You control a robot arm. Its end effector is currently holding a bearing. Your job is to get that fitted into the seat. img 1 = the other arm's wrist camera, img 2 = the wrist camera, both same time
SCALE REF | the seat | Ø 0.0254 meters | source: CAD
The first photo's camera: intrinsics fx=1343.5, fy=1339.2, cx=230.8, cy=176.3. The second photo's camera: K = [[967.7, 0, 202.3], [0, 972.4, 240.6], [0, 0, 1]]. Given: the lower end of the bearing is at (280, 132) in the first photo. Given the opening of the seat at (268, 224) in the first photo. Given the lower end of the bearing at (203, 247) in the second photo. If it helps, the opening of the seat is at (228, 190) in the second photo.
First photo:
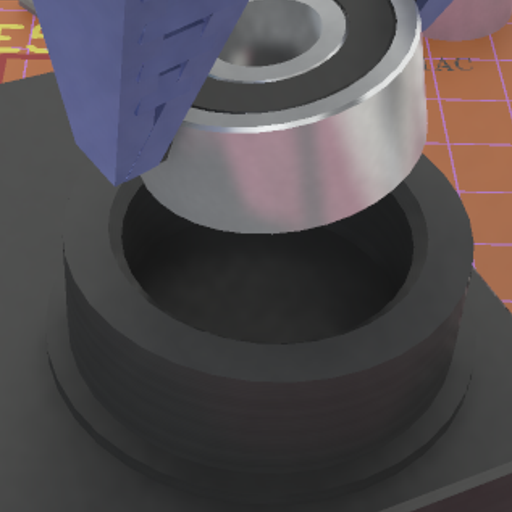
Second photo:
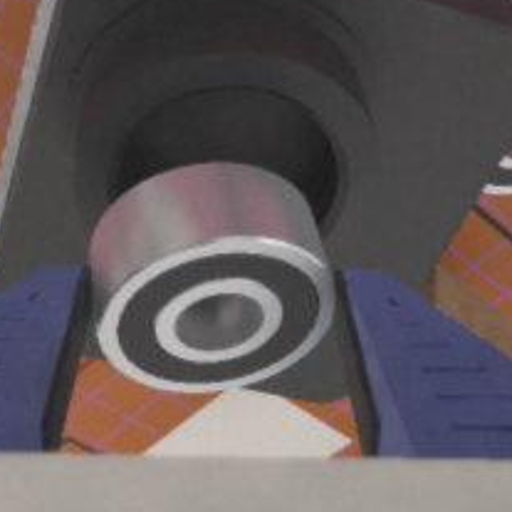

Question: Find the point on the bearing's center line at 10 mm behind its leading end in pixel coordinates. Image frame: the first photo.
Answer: (265, 37)
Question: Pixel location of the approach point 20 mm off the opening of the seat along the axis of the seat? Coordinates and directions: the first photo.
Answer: (283, 34)
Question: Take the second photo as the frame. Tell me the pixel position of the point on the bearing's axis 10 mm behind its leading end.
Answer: (218, 318)
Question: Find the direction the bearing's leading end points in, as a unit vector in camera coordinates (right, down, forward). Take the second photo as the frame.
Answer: [-0.16, -0.72, 0.67]
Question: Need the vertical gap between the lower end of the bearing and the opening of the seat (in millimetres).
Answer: 7.1 mm
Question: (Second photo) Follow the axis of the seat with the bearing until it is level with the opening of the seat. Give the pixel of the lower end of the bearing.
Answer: (201, 208)
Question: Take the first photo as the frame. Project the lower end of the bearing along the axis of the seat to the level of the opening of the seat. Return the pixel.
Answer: (275, 194)
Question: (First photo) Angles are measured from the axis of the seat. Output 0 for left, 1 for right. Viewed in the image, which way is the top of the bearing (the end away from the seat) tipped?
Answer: 0
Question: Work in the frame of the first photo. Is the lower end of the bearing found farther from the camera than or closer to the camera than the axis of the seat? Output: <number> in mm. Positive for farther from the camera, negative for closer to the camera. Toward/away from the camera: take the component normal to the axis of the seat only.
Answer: 4.0
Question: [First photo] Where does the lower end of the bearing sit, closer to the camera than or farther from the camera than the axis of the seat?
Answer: farther
